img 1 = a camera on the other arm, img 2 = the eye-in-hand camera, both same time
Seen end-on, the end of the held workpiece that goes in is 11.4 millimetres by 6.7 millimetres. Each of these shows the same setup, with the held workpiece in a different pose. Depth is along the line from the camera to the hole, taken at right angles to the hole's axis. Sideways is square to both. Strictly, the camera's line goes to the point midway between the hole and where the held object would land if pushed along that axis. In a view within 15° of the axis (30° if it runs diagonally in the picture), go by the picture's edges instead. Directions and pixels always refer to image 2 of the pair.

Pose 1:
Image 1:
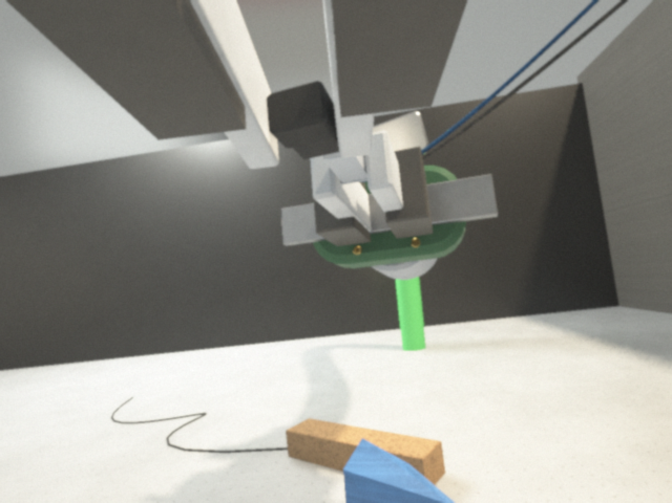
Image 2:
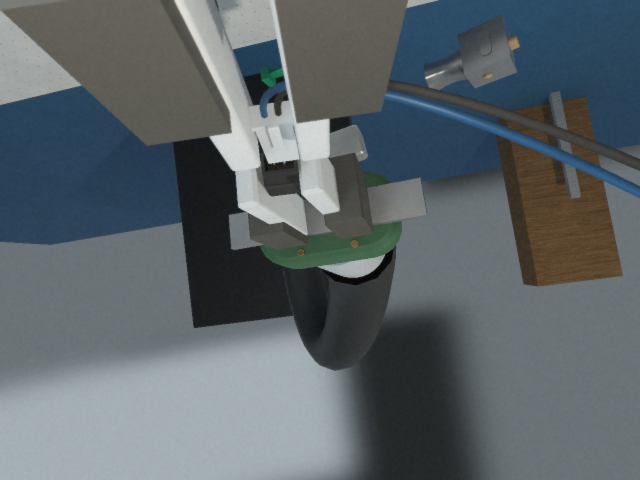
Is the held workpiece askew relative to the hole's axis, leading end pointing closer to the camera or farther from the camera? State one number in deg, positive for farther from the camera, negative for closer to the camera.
0
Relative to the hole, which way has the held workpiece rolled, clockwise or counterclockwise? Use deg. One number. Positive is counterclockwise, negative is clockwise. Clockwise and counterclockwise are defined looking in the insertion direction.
2
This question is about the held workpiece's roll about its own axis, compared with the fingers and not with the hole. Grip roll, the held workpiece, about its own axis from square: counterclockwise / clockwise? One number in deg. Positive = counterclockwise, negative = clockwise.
0
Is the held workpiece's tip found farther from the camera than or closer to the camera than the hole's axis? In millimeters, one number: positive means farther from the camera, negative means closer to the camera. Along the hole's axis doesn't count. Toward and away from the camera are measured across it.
-2.2
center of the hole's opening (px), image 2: (278, 161)
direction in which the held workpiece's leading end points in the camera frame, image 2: [0.02, 0.19, 0.98]

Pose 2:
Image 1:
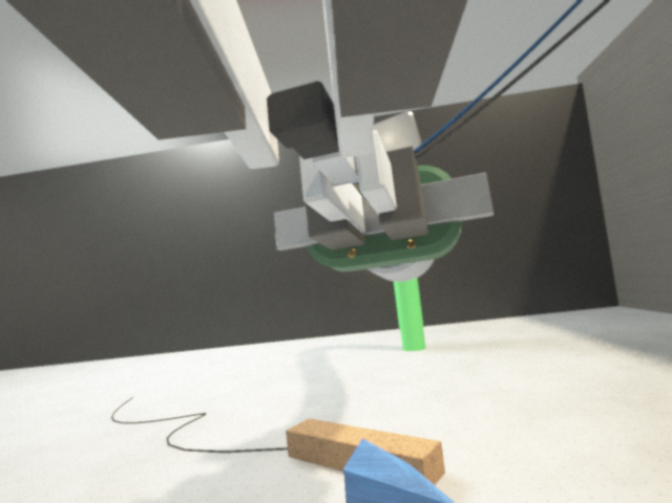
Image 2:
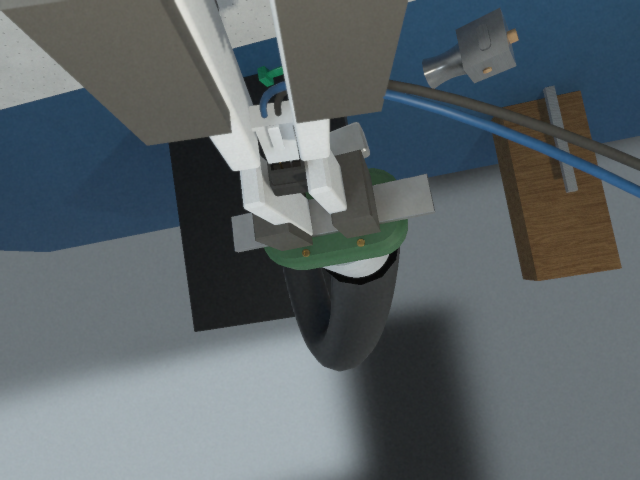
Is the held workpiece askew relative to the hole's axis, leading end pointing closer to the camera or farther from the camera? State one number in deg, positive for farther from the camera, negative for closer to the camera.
0
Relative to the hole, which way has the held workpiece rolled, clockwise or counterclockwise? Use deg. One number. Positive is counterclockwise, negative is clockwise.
0
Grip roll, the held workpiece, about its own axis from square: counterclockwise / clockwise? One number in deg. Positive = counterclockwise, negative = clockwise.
0
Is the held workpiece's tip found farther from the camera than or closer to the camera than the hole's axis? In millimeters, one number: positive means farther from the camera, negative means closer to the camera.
0.0
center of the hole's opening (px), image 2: (285, 160)
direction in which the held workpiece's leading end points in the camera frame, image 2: [0.02, 0.19, 0.98]

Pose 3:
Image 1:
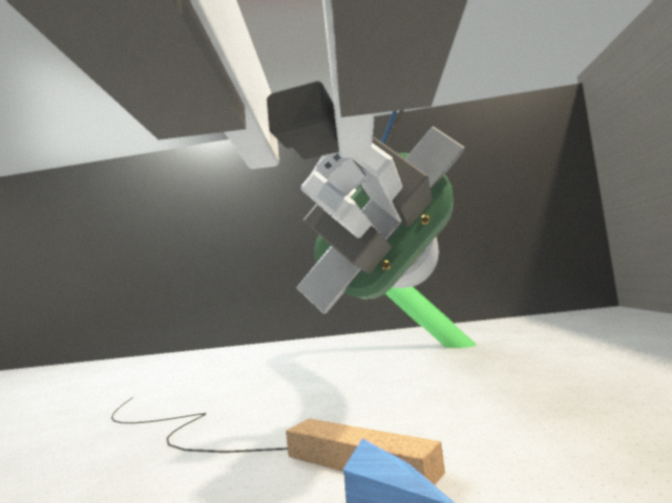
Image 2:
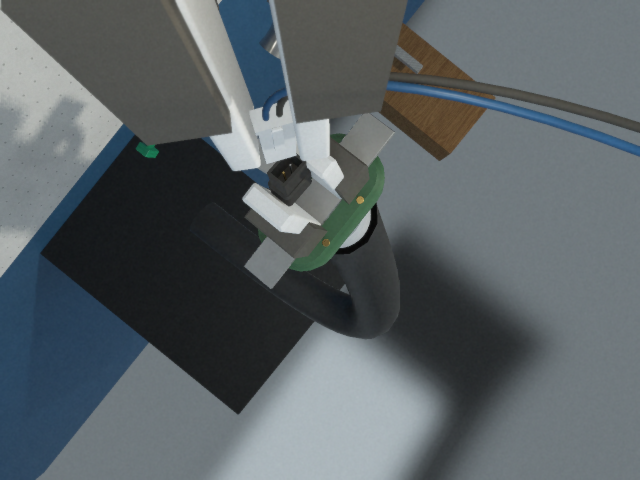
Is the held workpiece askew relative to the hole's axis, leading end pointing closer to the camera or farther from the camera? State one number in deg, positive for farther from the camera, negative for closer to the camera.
3
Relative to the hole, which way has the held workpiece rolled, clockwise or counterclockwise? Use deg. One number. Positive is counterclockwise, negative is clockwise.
-32
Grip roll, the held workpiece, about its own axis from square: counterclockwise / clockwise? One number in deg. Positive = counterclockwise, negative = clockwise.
10
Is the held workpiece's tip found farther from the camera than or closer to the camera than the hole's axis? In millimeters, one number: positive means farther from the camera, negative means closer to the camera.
1.8
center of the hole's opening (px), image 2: (286, 167)
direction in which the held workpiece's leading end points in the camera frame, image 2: [-0.05, 0.15, 0.99]

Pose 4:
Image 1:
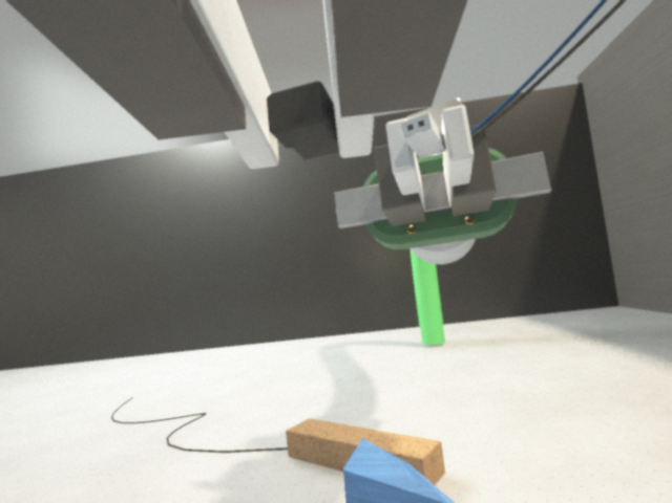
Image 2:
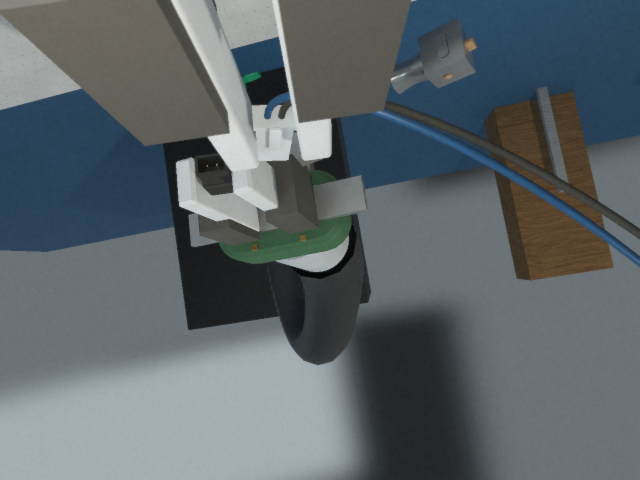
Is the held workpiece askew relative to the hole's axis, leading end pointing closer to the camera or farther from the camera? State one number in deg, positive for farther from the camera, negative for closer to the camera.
7
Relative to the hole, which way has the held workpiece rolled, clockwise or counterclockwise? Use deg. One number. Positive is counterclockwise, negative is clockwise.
-3
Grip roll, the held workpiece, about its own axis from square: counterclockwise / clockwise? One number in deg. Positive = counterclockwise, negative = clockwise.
-3
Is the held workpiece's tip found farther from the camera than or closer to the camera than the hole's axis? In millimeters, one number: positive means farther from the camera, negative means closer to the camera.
-22.0
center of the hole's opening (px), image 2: (210, 163)
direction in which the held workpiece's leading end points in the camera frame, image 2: [-0.16, 0.16, 0.97]
